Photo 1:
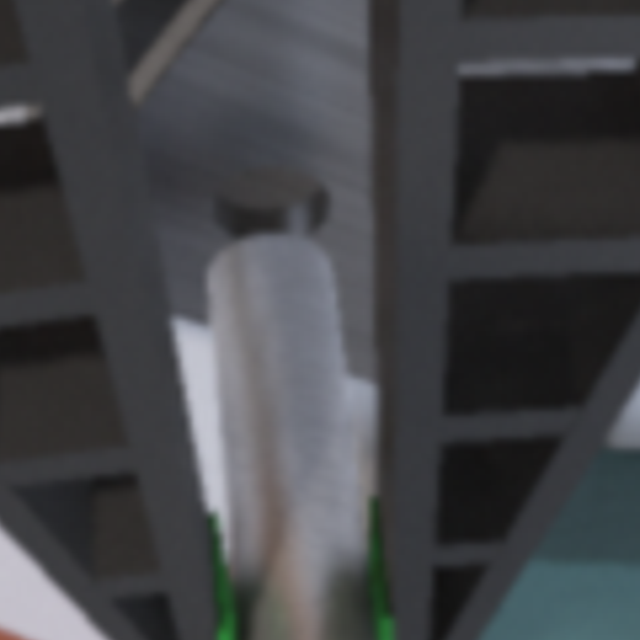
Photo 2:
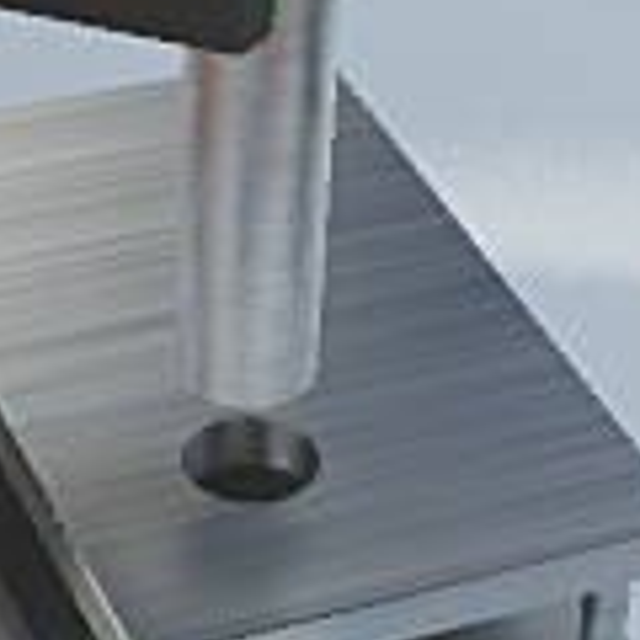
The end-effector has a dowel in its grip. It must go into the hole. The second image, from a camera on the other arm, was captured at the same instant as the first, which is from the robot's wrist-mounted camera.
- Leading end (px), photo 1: (270,275)
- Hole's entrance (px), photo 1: (270,206)
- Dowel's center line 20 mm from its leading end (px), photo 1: (285,426)
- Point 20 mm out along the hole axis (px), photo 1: (277,348)
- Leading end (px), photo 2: (245,367)
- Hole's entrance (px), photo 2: (250,459)
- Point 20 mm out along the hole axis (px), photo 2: (256,279)
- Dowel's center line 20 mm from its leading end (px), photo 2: (255,171)
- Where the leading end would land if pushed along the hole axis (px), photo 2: (242,459)
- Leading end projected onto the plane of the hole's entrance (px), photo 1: (266,203)

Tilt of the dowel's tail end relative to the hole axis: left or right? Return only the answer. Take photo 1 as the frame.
Right

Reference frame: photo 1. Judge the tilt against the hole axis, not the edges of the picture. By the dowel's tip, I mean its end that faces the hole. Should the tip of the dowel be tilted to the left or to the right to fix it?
The tip should be tilted to the right.

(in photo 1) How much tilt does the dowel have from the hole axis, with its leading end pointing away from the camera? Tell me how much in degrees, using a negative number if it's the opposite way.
1
